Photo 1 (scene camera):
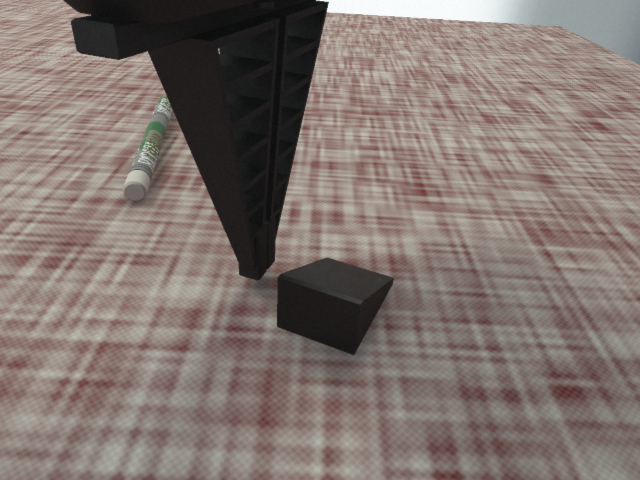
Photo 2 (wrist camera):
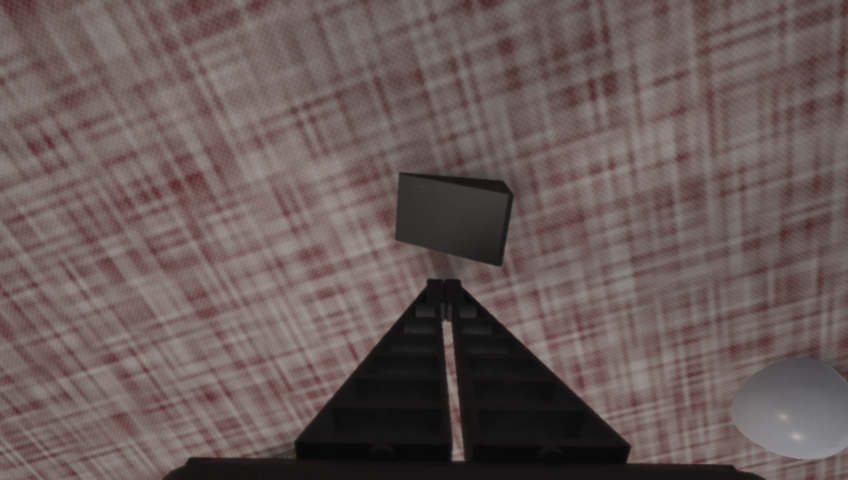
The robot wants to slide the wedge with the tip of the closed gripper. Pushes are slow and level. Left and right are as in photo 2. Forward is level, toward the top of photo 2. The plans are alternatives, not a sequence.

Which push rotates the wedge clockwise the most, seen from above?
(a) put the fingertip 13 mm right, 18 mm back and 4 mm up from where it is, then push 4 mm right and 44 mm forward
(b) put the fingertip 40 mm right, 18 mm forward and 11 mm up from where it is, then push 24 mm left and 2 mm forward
(b)

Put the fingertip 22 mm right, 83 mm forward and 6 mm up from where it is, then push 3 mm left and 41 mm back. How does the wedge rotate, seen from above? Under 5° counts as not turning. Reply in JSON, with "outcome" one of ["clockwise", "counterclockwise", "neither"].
{"outcome": "clockwise"}

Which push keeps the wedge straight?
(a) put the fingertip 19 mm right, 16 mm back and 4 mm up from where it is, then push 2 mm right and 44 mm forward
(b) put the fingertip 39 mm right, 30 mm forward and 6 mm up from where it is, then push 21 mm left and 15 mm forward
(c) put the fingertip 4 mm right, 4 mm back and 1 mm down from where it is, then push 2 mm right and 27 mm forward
(c)

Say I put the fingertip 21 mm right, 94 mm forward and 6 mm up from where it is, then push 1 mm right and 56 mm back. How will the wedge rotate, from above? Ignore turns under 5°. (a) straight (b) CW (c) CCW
b

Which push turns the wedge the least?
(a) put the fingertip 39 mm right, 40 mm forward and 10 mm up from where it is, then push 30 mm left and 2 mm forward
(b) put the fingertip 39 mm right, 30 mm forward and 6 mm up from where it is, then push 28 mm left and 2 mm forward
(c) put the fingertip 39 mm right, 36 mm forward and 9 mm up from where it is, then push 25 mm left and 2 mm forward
(b)

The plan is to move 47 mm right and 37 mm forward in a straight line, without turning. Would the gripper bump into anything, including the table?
Yes.

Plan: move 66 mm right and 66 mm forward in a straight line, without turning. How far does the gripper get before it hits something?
About 19 mm
